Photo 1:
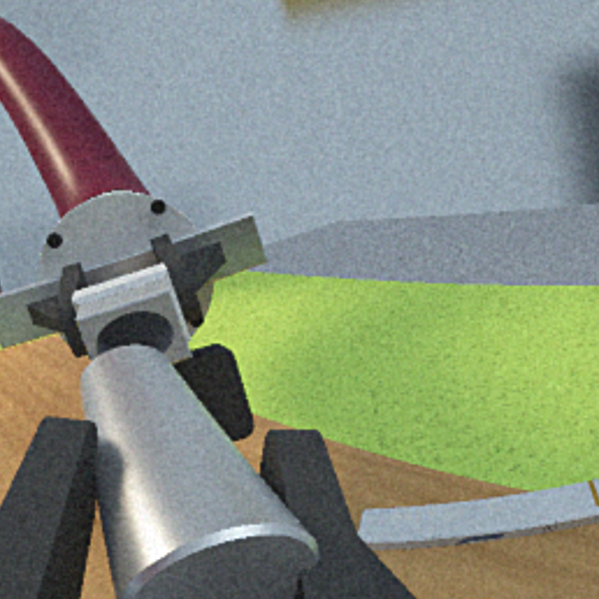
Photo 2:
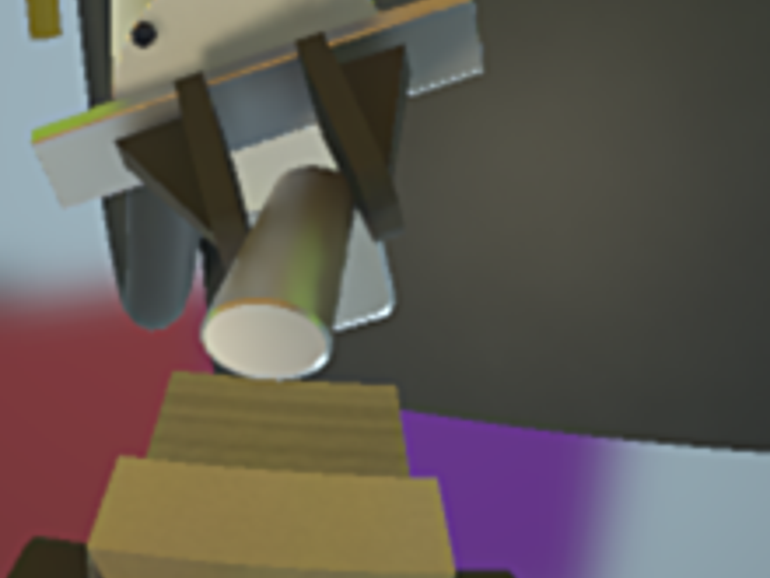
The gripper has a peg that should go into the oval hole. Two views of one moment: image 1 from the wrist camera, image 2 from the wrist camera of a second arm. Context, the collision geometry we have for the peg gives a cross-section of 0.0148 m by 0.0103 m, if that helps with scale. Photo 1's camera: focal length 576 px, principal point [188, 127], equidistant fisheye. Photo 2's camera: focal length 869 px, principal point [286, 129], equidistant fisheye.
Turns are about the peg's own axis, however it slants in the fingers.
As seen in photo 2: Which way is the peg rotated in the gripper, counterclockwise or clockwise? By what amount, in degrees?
20 degrees clockwise

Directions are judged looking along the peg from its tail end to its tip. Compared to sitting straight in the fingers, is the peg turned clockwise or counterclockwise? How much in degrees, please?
20 degrees counterclockwise

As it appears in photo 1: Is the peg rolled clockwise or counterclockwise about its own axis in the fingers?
Counterclockwise
